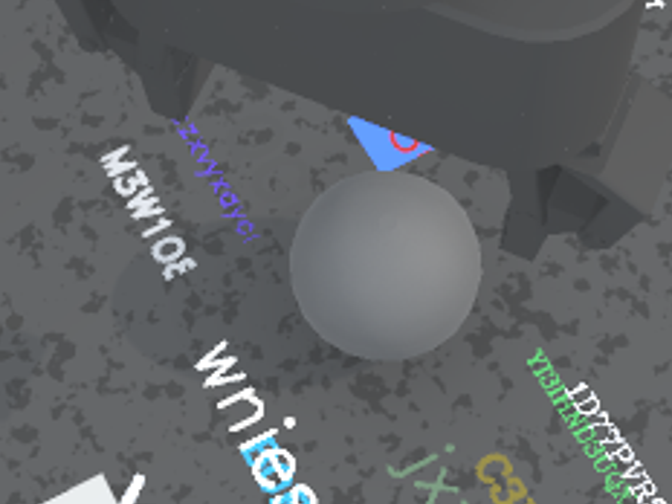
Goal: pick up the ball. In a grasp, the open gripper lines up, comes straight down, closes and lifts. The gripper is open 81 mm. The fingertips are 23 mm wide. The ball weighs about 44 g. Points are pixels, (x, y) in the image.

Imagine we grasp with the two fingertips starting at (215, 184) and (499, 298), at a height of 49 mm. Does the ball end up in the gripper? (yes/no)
no
